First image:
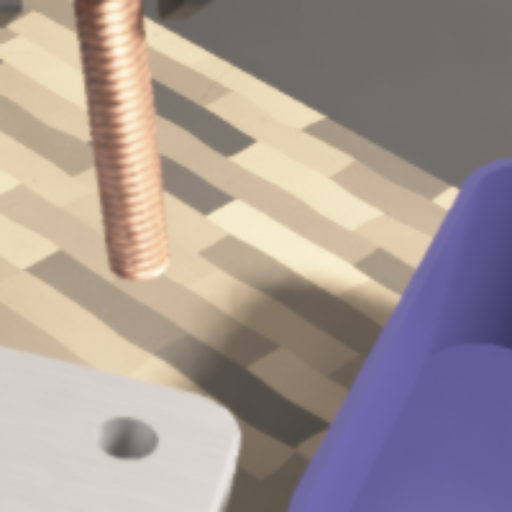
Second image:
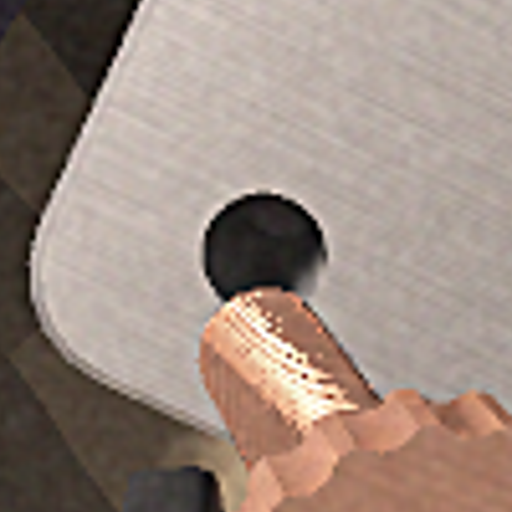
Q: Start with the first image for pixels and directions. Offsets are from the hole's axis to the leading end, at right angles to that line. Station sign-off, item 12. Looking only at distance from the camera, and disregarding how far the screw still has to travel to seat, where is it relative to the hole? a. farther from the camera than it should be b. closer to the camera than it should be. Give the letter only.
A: b

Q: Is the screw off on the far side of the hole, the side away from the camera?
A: No

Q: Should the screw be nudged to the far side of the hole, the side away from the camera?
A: Yes

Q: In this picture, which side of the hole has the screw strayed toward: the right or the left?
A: It has strayed toward the left.

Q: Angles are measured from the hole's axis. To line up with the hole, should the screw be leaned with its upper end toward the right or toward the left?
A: Its upper end should be leaned toward the right.

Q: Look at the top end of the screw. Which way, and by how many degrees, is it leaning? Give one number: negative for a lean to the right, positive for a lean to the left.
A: +11.7°

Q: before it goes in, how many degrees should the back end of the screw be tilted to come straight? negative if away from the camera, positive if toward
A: -2.8°

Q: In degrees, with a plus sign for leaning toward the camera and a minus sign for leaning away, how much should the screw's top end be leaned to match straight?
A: -2.8°
